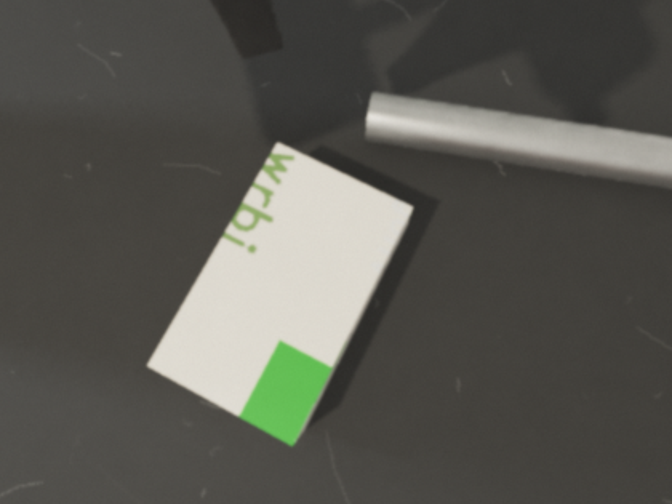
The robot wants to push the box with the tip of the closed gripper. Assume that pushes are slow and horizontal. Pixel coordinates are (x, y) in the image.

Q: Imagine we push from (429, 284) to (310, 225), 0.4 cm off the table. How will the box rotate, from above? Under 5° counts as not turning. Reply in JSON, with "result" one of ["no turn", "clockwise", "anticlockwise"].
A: {"result": "anticlockwise"}
